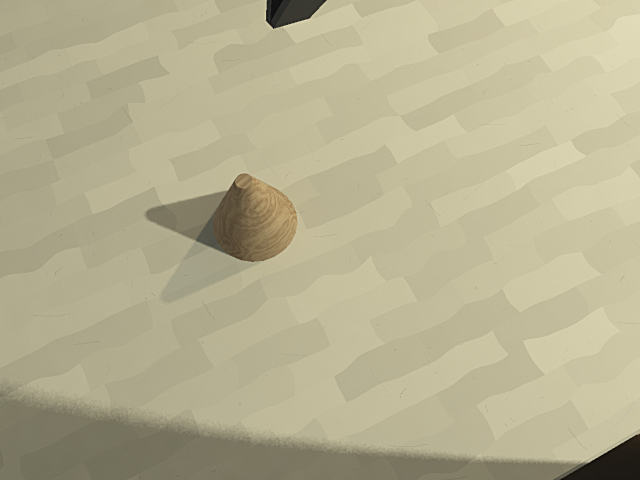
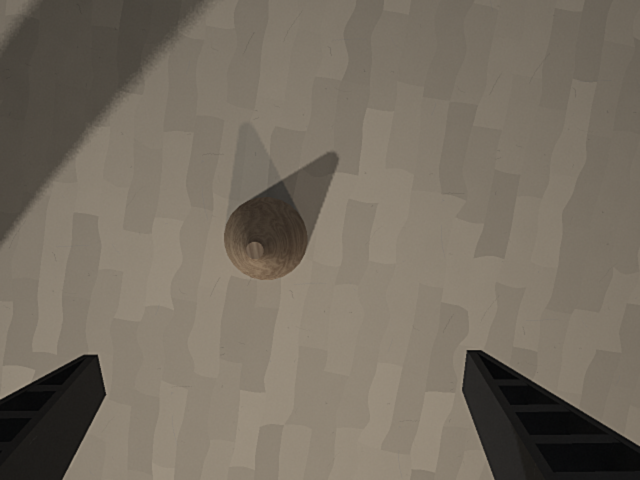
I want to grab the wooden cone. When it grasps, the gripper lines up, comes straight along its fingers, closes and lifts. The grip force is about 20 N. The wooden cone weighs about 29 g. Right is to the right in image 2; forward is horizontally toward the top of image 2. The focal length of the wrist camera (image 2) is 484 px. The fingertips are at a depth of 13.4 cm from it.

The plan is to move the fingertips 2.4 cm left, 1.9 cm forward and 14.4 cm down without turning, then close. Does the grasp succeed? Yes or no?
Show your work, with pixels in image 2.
Open fingertips: [170, 243] and [346, 241]
Their height above the table: 3.4 cm
Way in: clear.
The fingers overlap it by 2.1 cm from their tips.
Width at the pads: 2.5 cm
Once gripped, the pads press on it about 25° from head-on.
Weight: about 29 g
Center of mass: [262, 241]
The pads can hold that.
Answer: Yes

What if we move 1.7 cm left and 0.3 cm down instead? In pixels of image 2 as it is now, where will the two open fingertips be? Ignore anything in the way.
[47, 371] and [402, 367]

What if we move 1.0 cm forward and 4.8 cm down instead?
[157, 297] and [426, 294]

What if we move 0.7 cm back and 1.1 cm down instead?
[119, 383] and [452, 379]
